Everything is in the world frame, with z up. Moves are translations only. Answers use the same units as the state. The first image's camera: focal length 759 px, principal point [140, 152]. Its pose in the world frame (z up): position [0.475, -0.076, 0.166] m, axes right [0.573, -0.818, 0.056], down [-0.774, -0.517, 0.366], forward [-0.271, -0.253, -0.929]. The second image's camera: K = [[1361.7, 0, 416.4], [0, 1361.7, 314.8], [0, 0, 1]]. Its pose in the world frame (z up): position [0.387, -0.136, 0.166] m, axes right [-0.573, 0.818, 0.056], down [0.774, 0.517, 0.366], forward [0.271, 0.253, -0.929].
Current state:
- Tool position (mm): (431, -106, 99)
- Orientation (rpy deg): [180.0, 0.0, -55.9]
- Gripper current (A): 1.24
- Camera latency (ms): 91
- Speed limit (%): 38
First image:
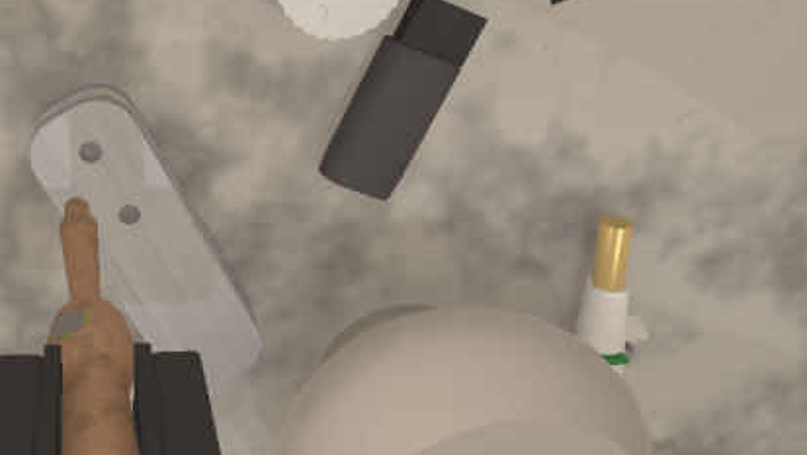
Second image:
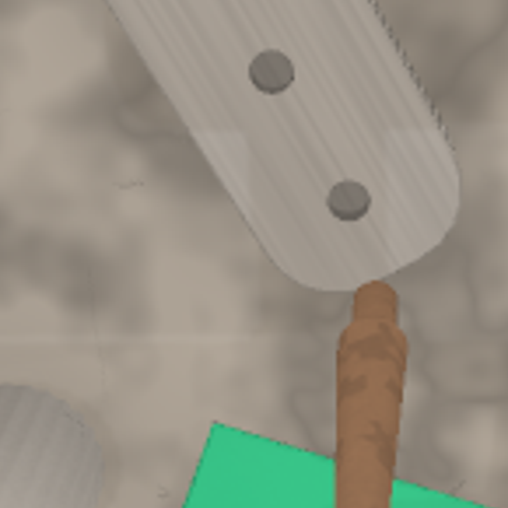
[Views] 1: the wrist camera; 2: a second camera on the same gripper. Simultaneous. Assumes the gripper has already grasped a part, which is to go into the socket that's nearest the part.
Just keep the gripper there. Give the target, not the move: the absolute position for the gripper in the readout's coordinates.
(431, -106, 99)
